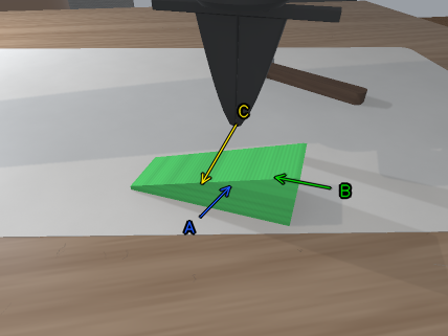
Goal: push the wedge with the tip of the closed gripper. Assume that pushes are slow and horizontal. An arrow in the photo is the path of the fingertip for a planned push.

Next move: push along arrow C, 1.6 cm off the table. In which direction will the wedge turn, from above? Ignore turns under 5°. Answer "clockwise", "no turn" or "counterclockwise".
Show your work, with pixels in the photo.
The push goes from [236, 124] to [202, 182].
In the photo, it goes mostly down.
The center of mass is at [236, 179]. Projected to the push's height, it's at [236, 174].
The push's line passes left of the center of mass.
Pushing down, left of the center of mass, turns it counterclockwise.
Answer: counterclockwise
